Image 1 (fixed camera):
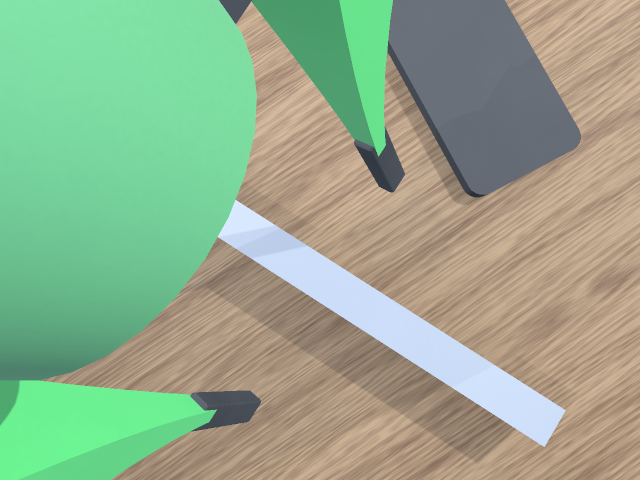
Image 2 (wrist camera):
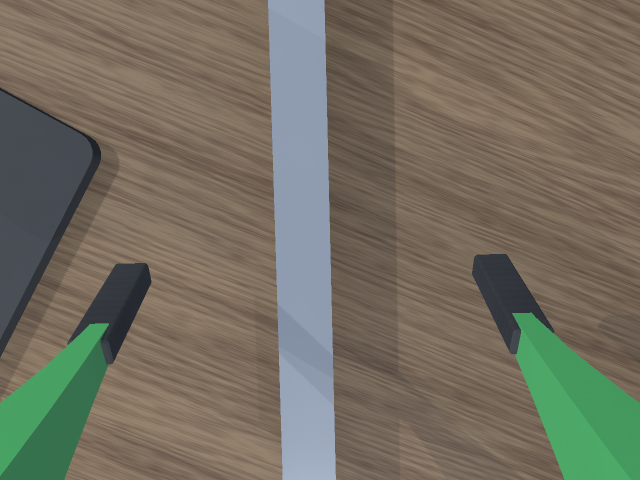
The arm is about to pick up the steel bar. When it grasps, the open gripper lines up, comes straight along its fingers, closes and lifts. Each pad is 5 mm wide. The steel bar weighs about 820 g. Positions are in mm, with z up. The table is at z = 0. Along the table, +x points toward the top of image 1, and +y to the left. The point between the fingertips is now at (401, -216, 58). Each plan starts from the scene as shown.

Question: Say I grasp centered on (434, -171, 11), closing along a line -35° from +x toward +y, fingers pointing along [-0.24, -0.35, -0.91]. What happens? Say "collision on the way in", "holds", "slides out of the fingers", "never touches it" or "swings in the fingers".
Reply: swings in the fingers

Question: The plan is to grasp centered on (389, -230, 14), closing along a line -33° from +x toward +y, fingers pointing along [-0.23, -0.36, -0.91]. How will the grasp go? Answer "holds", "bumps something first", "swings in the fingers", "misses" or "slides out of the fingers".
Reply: holds

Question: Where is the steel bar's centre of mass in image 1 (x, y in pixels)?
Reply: (360, 303)

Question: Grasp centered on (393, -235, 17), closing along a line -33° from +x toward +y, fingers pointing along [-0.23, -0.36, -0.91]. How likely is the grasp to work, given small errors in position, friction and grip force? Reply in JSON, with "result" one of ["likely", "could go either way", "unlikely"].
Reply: {"result": "likely"}

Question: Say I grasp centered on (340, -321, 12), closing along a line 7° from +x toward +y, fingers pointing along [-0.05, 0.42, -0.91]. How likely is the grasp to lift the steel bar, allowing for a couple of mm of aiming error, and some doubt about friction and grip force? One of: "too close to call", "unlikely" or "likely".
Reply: unlikely

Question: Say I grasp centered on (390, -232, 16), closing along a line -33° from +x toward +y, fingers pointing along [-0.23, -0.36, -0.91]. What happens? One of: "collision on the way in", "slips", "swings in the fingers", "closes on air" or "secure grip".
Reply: secure grip

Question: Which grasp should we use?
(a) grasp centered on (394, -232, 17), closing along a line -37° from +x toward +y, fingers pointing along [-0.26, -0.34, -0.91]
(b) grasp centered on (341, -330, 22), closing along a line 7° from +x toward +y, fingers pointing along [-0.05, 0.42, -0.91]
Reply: (a)
